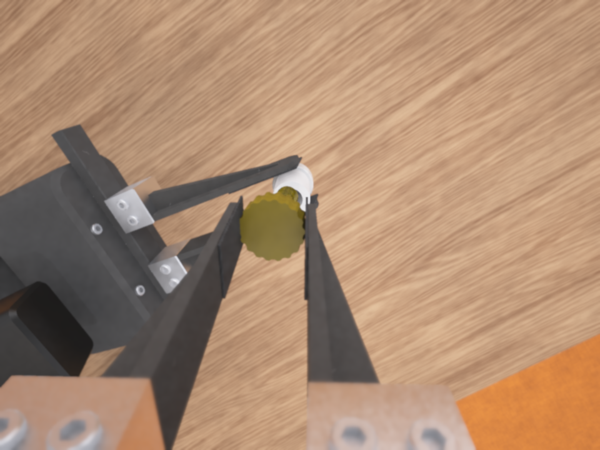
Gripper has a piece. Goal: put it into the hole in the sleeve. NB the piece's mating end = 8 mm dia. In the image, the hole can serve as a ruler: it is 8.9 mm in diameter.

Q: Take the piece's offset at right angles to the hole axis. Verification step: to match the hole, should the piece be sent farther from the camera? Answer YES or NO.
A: YES

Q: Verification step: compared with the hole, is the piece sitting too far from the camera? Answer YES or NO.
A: NO

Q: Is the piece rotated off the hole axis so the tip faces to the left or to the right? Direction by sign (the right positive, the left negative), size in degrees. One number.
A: 6
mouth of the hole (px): [291, 199]
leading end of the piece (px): [287, 196]
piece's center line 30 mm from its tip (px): [271, 231]
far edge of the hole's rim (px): [289, 210]
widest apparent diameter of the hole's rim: 23 px
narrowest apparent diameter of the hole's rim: 22 px
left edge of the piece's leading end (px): [276, 194]
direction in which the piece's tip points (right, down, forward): [0.12, -0.40, 0.91]
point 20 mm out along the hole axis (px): [288, 220]
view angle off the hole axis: 20°
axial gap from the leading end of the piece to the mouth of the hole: 8.9 mm
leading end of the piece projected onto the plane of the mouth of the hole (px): [288, 188]
